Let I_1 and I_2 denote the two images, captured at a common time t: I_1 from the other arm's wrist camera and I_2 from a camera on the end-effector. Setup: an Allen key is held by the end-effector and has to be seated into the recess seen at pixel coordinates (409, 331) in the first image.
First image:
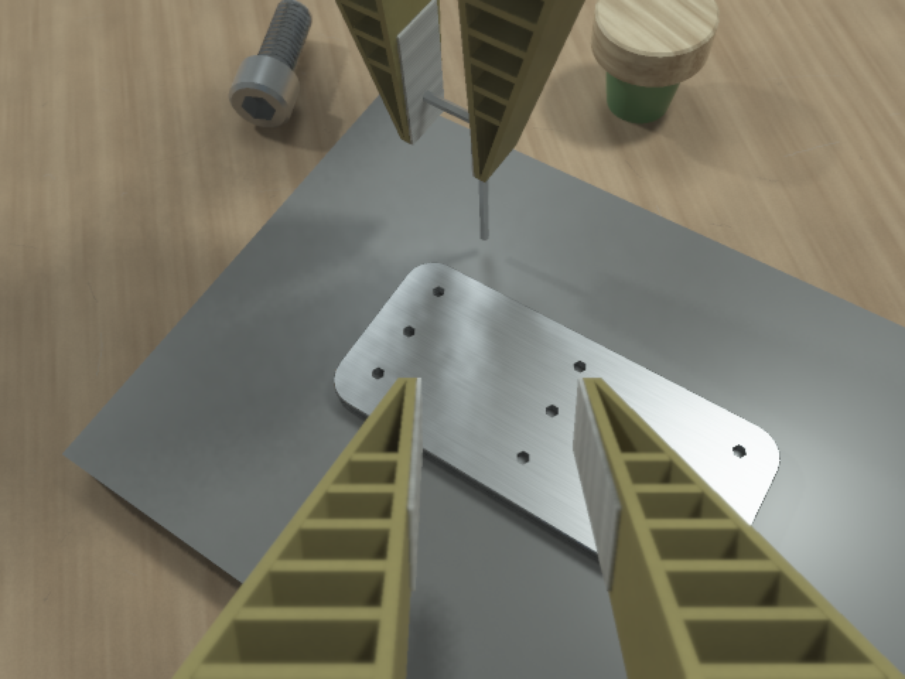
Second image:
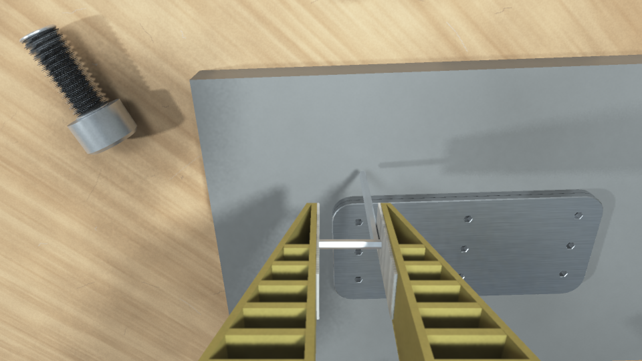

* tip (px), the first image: (484, 237)
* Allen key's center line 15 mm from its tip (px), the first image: (484, 209)
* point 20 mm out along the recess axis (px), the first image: (402, 299)
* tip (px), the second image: (362, 173)
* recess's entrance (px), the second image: (358, 252)
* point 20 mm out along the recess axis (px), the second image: (361, 278)
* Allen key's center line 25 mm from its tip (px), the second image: (367, 201)
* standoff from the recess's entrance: 0 mm
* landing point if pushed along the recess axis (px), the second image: (362, 173)
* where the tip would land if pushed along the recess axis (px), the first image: (484, 237)
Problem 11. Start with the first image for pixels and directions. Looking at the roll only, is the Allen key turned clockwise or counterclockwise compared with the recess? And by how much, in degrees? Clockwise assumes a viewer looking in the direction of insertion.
Can't tell exactly from this view: probably between 23° clockwise and 14° counterclockwise. A closer look or another angle would help.
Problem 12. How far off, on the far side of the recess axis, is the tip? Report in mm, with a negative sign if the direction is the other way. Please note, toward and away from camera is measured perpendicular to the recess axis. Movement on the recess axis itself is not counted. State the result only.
32
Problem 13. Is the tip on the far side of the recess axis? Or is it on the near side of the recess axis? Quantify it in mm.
32 mm to the far side
